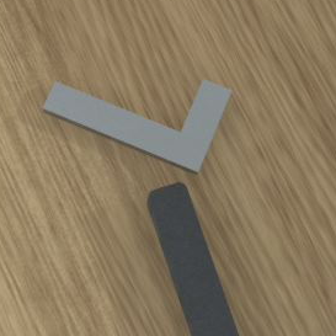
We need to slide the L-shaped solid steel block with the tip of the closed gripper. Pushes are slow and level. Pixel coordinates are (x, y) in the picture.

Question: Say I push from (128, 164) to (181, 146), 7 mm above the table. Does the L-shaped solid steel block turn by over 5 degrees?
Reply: Yes
